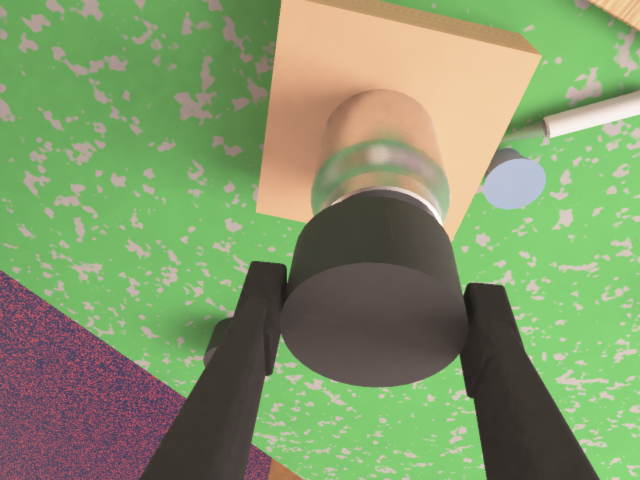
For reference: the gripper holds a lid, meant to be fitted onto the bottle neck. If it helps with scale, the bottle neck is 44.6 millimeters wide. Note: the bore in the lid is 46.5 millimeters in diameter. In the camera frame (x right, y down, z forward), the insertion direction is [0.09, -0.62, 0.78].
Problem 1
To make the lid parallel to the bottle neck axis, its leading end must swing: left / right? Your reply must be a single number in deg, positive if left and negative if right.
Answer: 0
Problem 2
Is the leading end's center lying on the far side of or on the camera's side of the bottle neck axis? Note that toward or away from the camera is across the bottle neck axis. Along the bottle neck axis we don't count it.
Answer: Camera's side
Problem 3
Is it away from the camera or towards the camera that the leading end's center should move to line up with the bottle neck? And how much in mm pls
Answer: Away, 5.3 mm
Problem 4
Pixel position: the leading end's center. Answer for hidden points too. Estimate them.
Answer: (372, 261)
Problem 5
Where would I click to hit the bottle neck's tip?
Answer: (379, 240)
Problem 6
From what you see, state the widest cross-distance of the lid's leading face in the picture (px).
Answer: 158 px
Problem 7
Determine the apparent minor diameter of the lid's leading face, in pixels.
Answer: 119 px
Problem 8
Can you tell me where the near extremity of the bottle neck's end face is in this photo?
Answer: (379, 189)
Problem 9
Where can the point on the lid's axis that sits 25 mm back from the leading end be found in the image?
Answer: (371, 321)
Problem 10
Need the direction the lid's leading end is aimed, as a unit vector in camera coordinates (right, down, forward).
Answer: [0.09, -0.62, 0.78]
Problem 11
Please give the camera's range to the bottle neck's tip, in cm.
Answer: 16.1 cm
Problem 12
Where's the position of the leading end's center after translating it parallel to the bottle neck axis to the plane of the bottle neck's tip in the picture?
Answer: (372, 228)
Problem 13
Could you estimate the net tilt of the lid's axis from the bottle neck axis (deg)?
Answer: 0°
